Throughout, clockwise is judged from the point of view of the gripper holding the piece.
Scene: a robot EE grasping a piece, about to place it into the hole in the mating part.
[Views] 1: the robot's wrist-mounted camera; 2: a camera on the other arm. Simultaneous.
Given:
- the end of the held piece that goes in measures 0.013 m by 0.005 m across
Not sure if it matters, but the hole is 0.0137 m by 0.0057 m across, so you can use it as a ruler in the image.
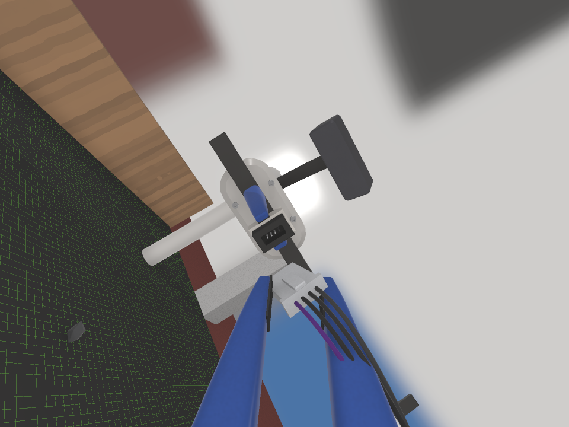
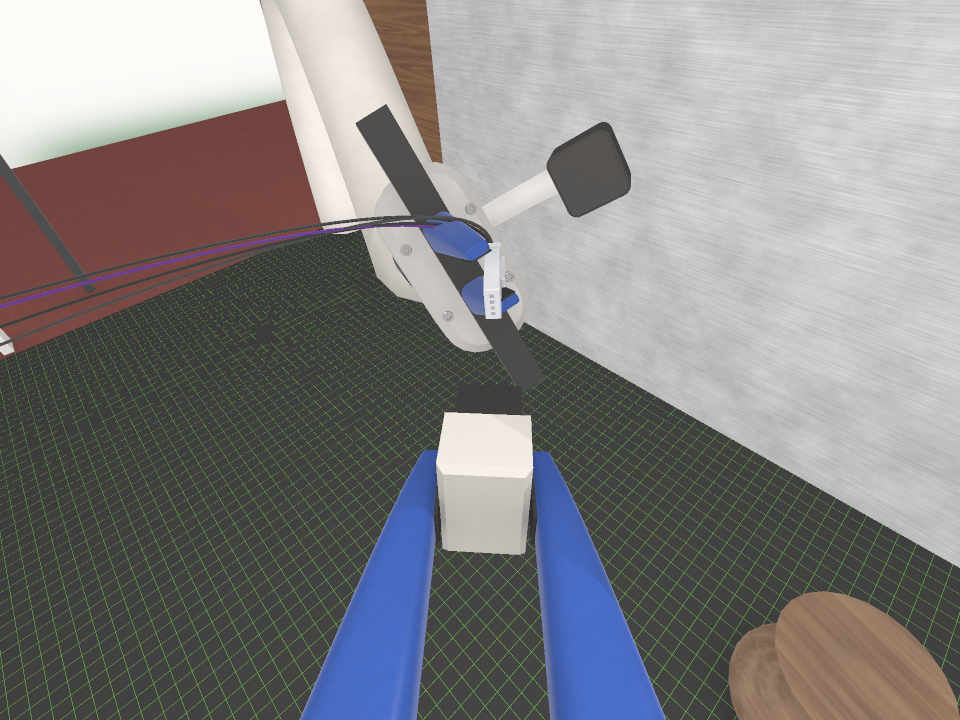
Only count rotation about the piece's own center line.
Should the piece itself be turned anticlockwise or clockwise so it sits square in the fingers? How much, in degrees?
clockwise, 30°

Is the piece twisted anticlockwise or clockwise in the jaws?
anticlockwise

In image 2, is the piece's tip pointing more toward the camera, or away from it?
toward
